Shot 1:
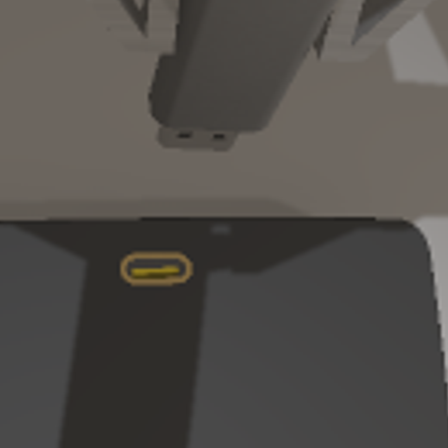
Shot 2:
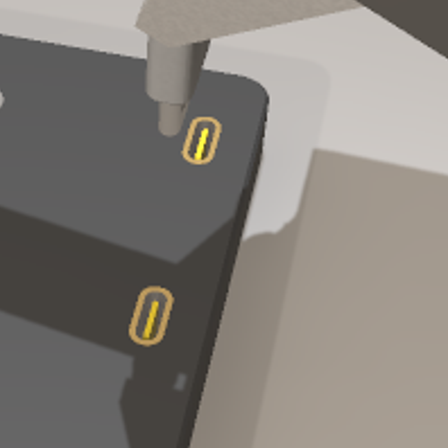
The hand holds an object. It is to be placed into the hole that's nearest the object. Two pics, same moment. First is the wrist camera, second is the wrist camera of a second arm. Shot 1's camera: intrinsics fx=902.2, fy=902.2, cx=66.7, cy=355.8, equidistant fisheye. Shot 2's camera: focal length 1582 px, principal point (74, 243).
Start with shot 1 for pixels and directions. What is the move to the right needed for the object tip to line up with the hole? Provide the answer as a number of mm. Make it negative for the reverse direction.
-0.3
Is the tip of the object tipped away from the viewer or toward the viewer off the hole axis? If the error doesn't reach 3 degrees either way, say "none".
none
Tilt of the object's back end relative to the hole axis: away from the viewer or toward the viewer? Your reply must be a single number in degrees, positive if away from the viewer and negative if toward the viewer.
1
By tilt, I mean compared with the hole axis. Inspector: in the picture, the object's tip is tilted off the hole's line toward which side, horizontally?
Left
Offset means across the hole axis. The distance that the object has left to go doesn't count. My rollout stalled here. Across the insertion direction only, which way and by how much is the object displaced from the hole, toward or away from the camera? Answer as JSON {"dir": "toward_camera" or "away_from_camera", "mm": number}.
{"dir": "away_from_camera", "mm": 1.4}
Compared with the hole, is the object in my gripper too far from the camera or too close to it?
It's too far from the camera.
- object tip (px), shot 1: (195, 140)
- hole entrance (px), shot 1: (156, 268)
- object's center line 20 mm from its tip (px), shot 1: (239, 36)
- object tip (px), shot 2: (175, 111)
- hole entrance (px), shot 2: (151, 315)
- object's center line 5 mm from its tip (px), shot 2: (177, 81)
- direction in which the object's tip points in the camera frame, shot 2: [0.01, 0.63, 0.78]
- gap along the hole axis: 37.8 mm
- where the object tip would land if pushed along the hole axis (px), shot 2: (158, 321)
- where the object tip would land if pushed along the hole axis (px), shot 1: (160, 260)
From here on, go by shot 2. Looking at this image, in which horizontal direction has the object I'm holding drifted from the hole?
To the right.
